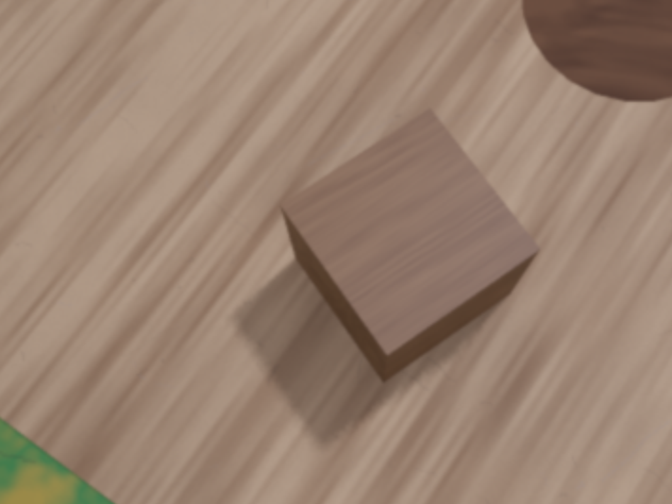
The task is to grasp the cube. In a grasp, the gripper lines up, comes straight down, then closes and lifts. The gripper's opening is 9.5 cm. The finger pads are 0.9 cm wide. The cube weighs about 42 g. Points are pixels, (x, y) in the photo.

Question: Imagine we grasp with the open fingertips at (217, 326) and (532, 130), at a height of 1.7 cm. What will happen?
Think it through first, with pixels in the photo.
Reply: Way in: clear.
The fingers overlap it by 2.5 cm from their tips.
Width at the pads: 4.1 cm
Once gripped, the pads press on it head-on.
Weight: about 42 g
Center of mass: (405, 253), 1.1 cm horizontally from the middle of where it's gripped
The pads can hold that.
Answer: It's held firmly, and lifts cleanly.
